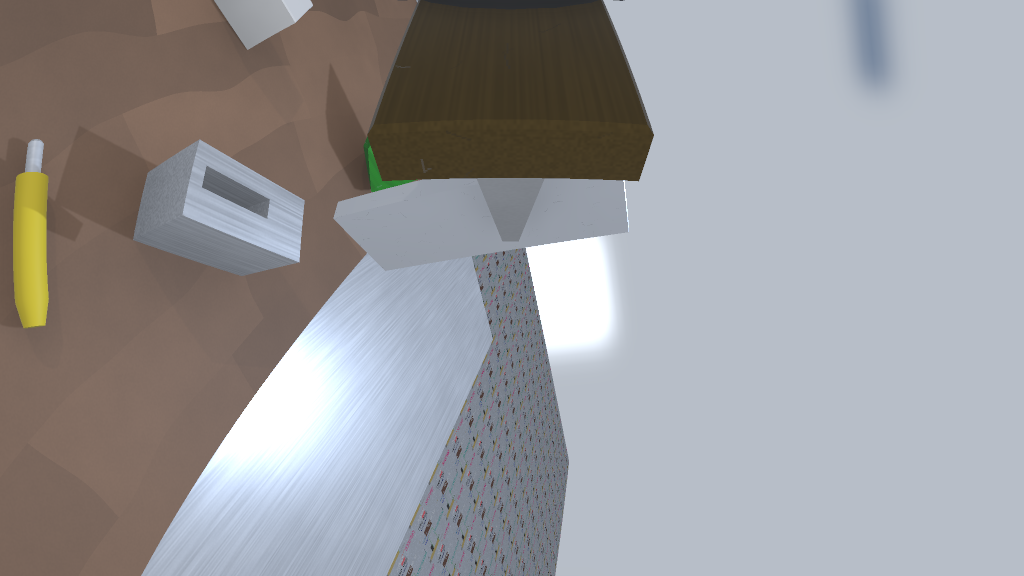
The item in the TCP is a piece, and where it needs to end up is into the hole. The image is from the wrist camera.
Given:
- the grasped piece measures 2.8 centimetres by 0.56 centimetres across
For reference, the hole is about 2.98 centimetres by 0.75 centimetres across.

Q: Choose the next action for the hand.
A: Roll the piece 16 degrees counterclockwise, as seen from its tail end. Shift the piece 24.5 mm up in the image and 3.6 mm closer to the camera. Then push it straight in.
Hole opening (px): (238, 193)
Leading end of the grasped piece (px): (362, 238)
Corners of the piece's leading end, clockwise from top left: (337, 202), (387, 255), (384, 271), (332, 218)
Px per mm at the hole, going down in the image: 3.0
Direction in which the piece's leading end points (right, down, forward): [-0.96, 0.13, 0.24]
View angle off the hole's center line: 43 degrees
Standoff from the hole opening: 41.3 mm
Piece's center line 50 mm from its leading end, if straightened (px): (533, 204)
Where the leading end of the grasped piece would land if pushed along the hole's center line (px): (264, 262)
